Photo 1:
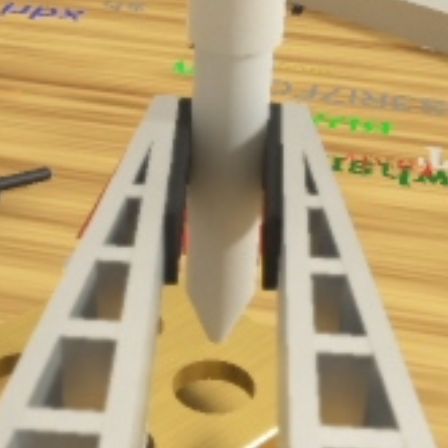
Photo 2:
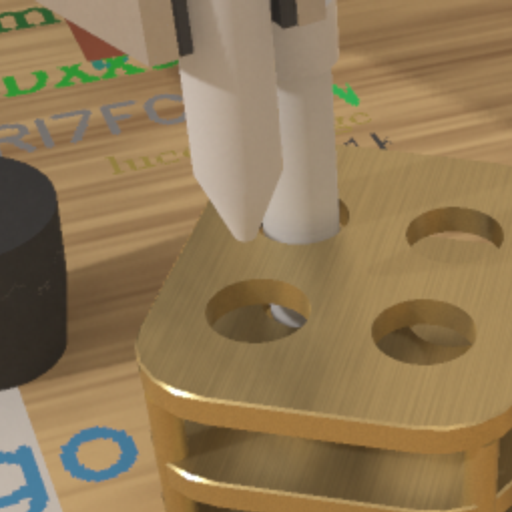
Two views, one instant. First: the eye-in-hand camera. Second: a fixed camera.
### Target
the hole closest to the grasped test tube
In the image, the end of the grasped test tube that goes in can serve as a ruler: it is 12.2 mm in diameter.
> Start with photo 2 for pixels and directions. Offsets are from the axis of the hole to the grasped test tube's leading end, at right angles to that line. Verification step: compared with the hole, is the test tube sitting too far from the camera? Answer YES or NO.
YES

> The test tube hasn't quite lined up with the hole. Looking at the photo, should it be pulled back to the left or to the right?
It should be pulled back to the right.
